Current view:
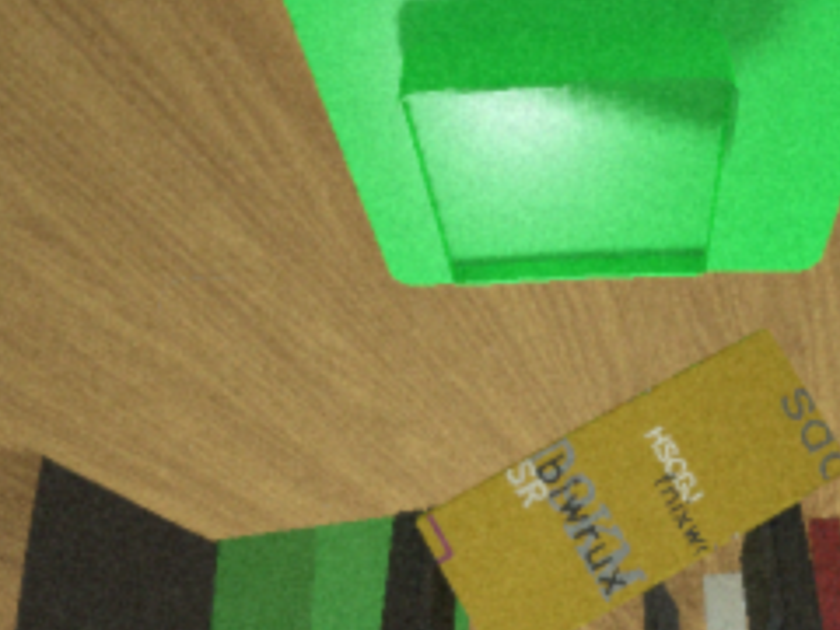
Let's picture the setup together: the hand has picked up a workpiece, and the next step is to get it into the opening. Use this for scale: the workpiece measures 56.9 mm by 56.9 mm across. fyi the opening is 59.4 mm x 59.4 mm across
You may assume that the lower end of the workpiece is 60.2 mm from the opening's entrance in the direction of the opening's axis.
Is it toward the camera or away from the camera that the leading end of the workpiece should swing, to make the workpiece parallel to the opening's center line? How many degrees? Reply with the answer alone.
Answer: 15° away

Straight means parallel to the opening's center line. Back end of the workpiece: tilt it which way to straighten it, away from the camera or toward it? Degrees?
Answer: Toward the camera, 15°

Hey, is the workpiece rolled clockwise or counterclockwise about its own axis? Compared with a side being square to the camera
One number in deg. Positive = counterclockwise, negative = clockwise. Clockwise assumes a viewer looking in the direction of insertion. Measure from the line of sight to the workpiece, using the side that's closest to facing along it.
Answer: -7

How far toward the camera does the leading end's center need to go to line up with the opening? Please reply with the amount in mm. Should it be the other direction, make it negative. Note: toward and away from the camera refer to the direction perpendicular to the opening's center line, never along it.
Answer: -1.5

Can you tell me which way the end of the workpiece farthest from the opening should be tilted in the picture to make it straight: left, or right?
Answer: Left

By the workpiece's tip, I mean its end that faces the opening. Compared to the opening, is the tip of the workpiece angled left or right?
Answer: Left.

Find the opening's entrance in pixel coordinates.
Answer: (574, 192)

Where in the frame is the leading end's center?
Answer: (587, 454)

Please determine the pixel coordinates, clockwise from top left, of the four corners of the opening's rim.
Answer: (400, 101), (733, 83), (706, 272), (453, 283)

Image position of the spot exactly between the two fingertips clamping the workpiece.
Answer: (597, 531)

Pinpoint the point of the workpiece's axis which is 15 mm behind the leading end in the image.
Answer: (631, 531)

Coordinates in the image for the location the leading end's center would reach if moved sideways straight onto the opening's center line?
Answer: (586, 458)

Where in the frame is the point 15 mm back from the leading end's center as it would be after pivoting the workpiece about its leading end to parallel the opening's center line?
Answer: (590, 538)

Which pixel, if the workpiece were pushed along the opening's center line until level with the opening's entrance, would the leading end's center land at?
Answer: (575, 187)

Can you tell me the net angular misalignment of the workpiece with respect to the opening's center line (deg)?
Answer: 31
